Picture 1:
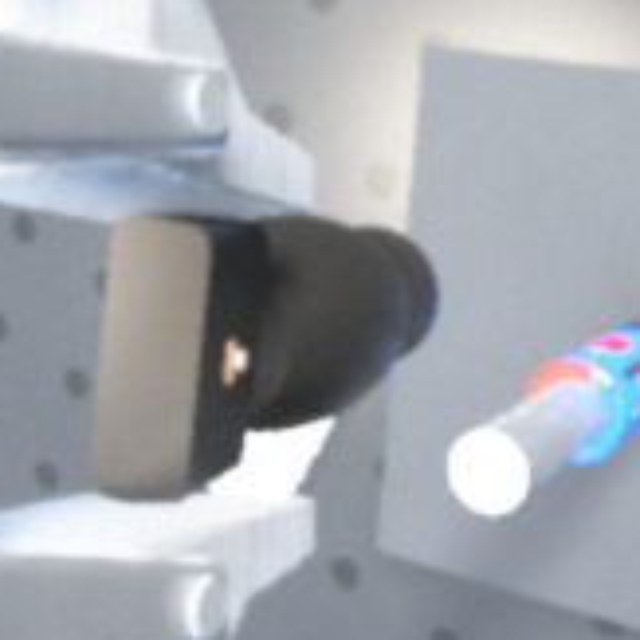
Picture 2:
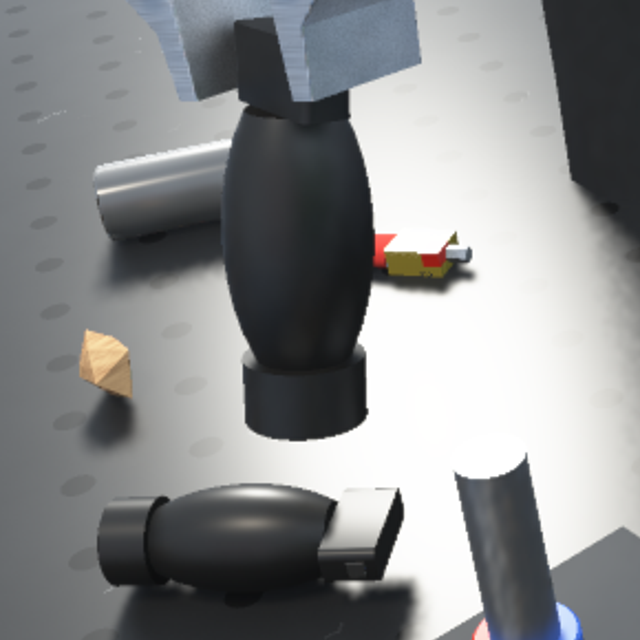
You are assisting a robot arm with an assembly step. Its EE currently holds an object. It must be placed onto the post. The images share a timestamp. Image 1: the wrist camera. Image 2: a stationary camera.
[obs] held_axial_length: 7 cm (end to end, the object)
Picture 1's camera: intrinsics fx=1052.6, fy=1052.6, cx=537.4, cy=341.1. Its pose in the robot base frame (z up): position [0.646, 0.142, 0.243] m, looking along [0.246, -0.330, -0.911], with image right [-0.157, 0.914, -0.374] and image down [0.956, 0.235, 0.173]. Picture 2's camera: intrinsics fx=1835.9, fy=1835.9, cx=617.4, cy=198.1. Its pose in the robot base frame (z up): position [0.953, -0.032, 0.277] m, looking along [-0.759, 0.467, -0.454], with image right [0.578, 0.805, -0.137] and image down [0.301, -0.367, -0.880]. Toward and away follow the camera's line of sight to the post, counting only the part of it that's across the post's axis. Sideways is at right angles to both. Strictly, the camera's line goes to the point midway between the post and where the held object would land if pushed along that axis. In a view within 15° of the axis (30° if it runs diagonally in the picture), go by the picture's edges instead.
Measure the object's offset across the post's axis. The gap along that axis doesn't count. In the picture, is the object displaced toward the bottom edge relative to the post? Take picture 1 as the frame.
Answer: No
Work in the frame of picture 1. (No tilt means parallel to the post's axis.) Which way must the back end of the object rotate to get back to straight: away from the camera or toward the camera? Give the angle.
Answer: Away from the camera, 14.2°
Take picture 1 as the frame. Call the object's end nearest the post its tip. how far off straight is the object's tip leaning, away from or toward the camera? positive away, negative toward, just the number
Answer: +14.2°
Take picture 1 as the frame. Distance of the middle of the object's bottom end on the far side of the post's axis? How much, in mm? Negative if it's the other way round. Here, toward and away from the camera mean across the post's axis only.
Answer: 2.2
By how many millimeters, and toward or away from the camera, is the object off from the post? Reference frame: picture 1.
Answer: 2.2 mm away from the camera.
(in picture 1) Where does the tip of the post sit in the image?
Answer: (488, 472)
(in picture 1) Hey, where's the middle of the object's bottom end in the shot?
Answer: (371, 295)
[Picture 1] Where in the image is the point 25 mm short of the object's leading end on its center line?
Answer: (317, 312)
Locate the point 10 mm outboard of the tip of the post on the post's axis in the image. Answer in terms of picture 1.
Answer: (460, 491)
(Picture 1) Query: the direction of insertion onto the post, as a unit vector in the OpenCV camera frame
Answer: [0.37, -0.17, 0.91]
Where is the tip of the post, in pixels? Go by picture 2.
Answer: (488, 455)
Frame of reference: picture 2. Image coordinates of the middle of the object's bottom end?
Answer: (307, 418)
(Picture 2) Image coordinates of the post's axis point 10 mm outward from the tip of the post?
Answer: (478, 408)
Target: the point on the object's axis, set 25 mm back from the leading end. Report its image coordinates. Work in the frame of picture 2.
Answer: (301, 284)
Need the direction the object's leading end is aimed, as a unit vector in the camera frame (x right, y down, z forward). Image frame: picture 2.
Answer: [0.00, 0.97, 0.26]
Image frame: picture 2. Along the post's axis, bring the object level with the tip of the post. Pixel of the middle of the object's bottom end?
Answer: (314, 448)
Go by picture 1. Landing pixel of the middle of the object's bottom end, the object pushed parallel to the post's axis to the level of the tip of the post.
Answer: (392, 289)
